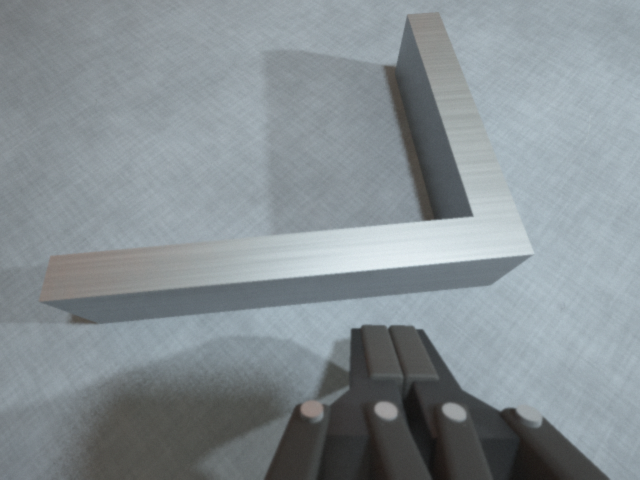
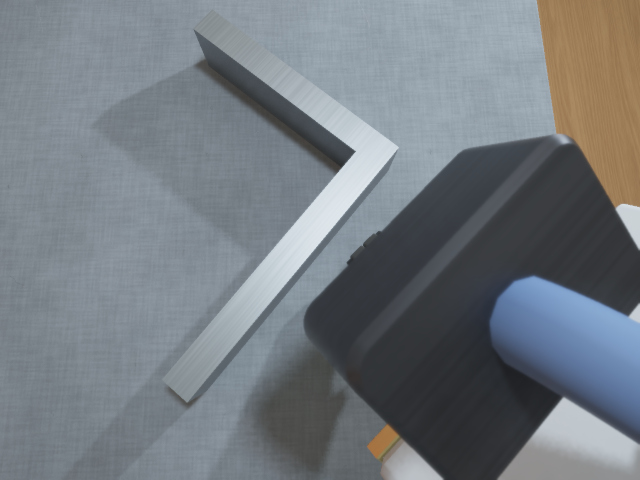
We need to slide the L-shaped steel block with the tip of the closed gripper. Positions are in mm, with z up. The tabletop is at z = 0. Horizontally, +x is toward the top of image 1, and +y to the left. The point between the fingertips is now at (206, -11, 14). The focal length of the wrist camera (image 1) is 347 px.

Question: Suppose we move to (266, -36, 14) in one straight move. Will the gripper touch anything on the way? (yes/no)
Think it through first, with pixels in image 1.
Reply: Path of the gripper's tip: (385, 352) to (438, 192)
Height above the table: 14 mm to 14 mm
After 16 mm, a finger hits the L-shaped steel block at (381, 278).
Answer: yes

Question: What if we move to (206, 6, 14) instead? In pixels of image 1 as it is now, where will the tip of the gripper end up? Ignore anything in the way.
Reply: (332, 352)

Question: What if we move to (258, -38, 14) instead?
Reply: (445, 210)
